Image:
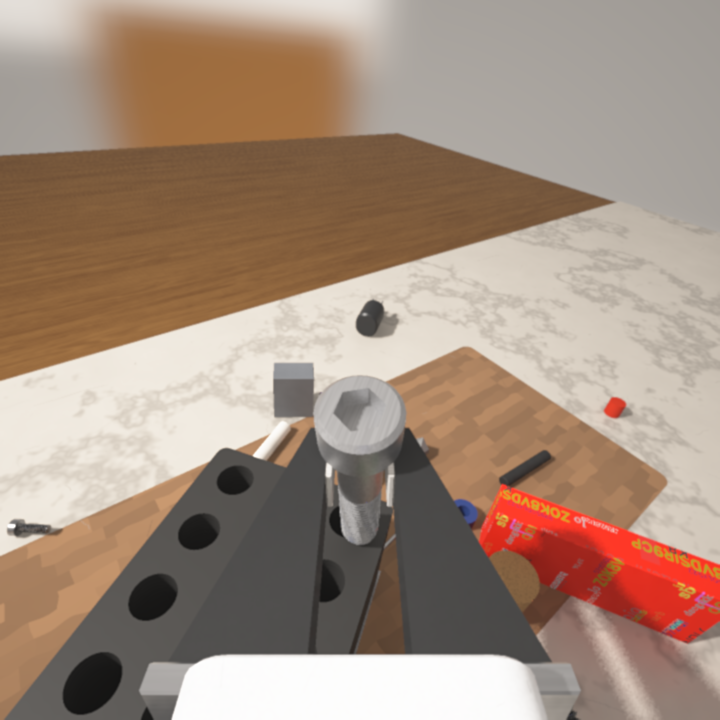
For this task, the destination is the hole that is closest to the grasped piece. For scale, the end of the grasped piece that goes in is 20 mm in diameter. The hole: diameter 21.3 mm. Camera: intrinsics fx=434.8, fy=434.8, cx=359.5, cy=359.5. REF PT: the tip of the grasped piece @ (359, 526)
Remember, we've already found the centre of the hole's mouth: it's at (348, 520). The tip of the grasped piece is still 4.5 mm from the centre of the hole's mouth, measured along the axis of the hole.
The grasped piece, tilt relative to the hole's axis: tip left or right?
right

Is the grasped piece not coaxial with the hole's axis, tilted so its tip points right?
yes

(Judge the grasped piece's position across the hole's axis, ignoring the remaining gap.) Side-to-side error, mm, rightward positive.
7 mm

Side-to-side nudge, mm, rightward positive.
-7 mm

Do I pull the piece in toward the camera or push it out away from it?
Push it out away from the camera, 6 mm.

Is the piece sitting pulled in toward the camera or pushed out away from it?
Pulled in toward the camera, 6 mm.

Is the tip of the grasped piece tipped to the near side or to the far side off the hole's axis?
far side

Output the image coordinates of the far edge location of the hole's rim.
(350, 504)

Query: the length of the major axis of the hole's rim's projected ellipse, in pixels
38 px

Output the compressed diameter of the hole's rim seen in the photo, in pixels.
34 px

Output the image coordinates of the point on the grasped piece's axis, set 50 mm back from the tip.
(359, 490)

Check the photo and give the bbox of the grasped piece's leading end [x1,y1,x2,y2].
[343, 510, 376, 544]

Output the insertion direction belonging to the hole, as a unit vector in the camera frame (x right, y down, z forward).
[-0.10, 0.79, 0.60]

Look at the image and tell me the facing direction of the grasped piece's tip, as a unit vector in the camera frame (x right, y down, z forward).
[0.00, 0.63, 0.78]

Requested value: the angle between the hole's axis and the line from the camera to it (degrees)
33 deg

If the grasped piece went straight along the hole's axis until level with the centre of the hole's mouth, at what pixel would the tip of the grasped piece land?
(359, 531)

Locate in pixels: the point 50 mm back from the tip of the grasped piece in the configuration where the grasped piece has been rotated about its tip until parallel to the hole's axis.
(370, 467)

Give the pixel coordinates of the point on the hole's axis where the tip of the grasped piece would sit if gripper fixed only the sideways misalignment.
(348, 515)

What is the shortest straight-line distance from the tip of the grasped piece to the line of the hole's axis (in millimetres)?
9 mm
